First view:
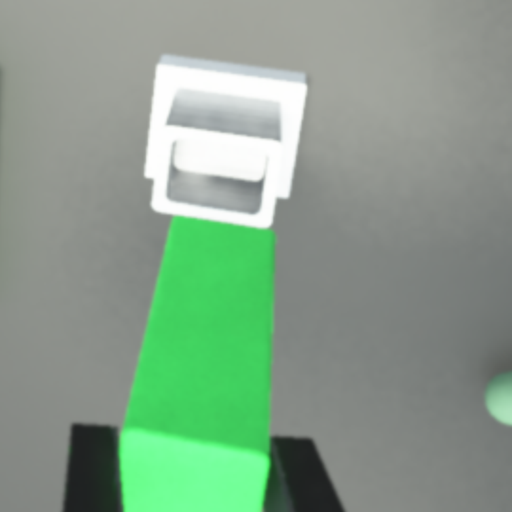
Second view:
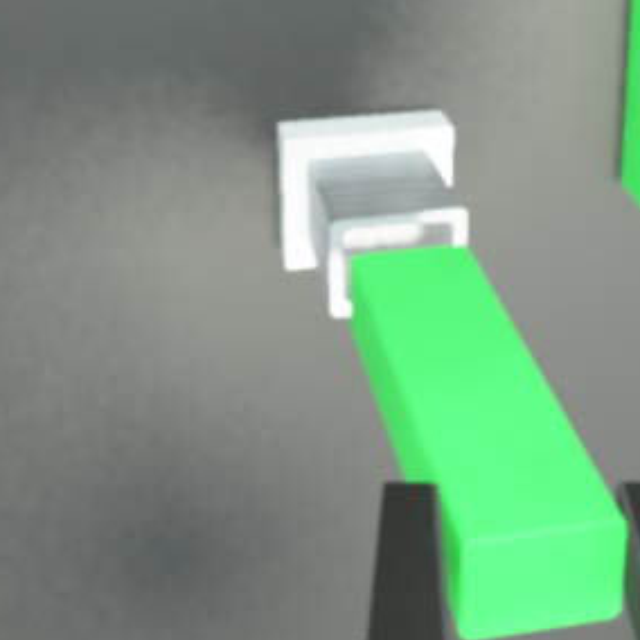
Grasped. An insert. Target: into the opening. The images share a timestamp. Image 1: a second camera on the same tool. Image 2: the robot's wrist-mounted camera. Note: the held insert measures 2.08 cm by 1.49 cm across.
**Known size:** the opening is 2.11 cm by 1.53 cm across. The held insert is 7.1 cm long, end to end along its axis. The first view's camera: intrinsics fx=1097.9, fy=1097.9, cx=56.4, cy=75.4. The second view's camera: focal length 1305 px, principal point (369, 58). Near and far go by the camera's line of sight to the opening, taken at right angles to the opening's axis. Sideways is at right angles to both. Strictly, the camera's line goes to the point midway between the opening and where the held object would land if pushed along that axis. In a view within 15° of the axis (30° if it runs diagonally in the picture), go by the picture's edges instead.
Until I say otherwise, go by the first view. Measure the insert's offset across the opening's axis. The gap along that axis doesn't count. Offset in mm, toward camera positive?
-7.3 mm

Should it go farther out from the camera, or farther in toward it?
Farther in toward the camera, 7.3 mm.

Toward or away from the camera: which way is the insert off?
Away from the camera

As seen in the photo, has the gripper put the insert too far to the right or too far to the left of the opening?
It has put it too far to the right.
